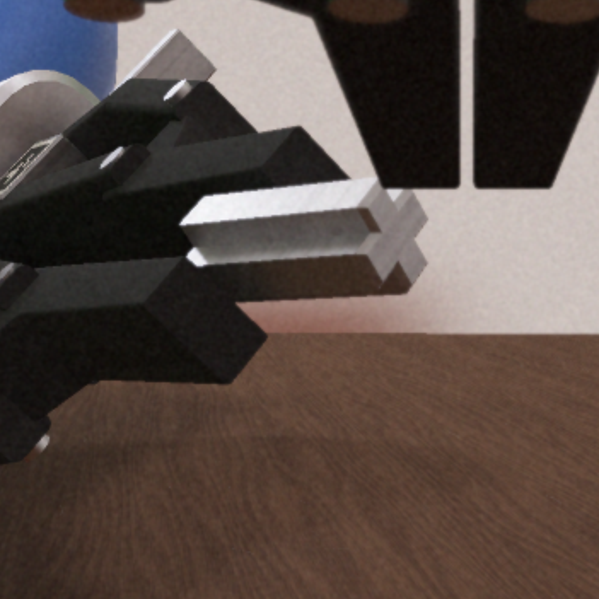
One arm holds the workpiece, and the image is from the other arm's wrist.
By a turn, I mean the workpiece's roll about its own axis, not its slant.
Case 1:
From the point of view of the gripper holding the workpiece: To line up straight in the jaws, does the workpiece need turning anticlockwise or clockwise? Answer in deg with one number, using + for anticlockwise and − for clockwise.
-8.4
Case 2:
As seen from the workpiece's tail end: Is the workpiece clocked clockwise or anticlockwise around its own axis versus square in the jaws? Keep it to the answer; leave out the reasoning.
Anticlockwise
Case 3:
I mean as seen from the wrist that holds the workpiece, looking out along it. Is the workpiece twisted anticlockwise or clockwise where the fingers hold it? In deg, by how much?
8.4° anticlockwise
